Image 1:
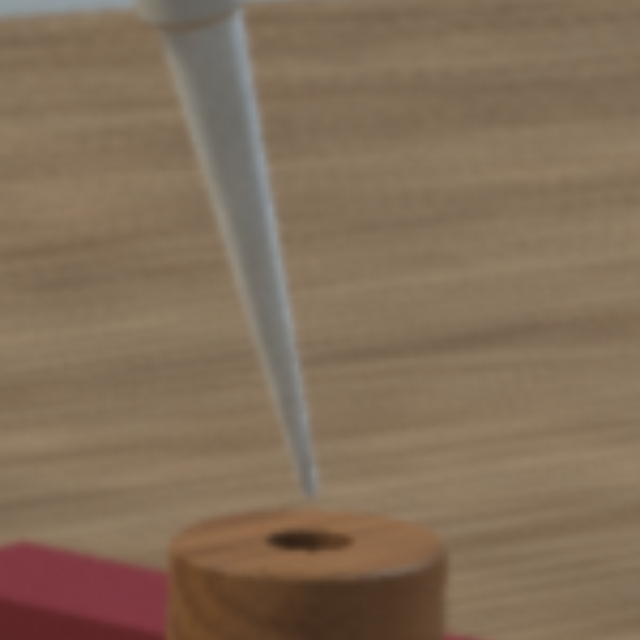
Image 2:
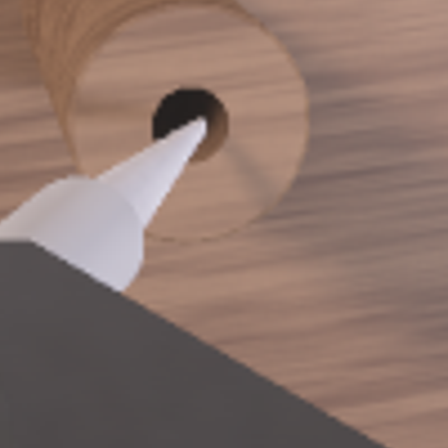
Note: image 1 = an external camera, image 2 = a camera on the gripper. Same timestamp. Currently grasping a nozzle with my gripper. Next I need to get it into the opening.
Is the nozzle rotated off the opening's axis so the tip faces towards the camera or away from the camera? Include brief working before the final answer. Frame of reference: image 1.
If it were straight, the nozzle would be seen about 77° from end-on
It's seen about 66° from end-on
Its back end leans 77 - 66 = 11° towards the camera, so its tip points away from the camera
So: Away
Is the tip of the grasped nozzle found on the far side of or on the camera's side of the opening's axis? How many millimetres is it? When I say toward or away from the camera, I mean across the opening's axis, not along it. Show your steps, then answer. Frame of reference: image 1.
Image 1: tip at (310, 494), opening at (309, 541)
Image 2: tip at (199, 126), opening at (190, 125)
Let g be the gap along the axis, d the offset away from image 1's camera, and s the offset to the right in image 1
s ≈ -0.1 mm
In image 1 it looks 3.1 mm out along the axis: 0.97 g + 0.23 d = 3.1
In image 2 it looks 0.5 mm across the axis (right is positive): 0.96 d + 0.29 s = 0.5
Solving: g = 3.1 mm, d = 0.6 mm
So: 0.6 mm to the far side
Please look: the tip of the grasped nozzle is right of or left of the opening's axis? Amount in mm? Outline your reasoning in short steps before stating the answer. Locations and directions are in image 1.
Tip at (310, 494), opening at (309, 541)
Gap along the axis ≈ 3.0 mm
Pushed straight in, it lands at (308, 538)
Its miss has a component of 1.2 px left
Scale that way ≈ 15.2 px/mm
Offset = 1.2 / 15.2 = 0.1 mm
So: 0.1 mm left
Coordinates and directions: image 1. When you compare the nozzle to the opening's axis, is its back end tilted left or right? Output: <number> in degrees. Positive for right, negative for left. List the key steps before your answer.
Tip at (310, 494)
30 mm back along its center line: (214, 83)
If it were straight, that would be at (331, 48)
The difference has a component of 114.3 px left
At about 15.44 px/mm, that's 114.3 / 15.44 = 7.4 mm
Its back end leans asin(7.4 / 30) = 14° that way, so its tip points right
So: -14
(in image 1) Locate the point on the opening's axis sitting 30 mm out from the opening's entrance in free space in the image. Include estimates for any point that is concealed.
(330, 95)
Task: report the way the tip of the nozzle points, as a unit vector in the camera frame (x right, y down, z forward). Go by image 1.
[0.16, 0.94, 0.30]
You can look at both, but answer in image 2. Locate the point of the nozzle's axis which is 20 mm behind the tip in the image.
(140, 183)
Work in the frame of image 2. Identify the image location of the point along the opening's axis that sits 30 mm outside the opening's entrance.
(252, 217)
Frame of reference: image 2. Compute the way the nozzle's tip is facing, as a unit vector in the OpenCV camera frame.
[0.31, -0.15, 0.94]
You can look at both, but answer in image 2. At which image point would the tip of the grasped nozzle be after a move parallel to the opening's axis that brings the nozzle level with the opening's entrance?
(194, 118)
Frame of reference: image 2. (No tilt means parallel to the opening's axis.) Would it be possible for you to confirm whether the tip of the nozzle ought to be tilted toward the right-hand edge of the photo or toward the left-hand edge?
It ought to be tilted toward the left-hand edge.
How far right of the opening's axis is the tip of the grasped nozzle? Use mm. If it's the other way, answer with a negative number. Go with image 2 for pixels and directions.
+0.3
